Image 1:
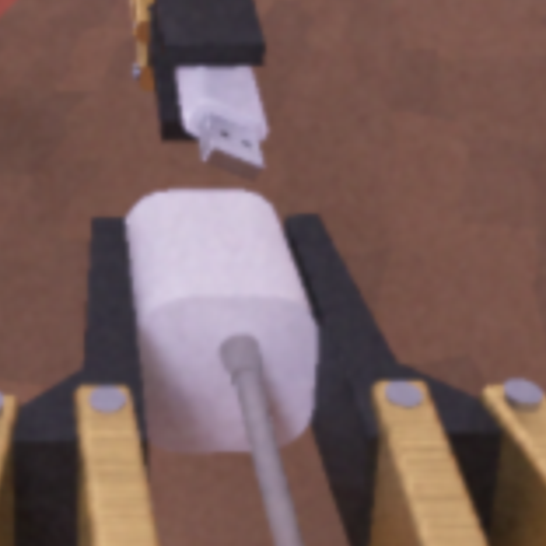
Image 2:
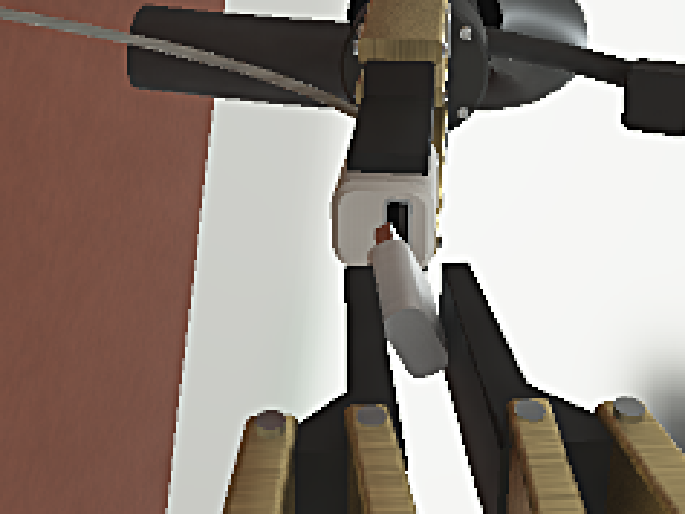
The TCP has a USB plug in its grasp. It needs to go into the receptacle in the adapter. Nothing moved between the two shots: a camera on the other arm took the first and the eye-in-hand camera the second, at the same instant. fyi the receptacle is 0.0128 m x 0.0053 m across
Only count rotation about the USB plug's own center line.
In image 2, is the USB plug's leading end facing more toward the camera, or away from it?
Away

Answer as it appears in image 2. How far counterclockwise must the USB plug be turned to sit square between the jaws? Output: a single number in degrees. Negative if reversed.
-28
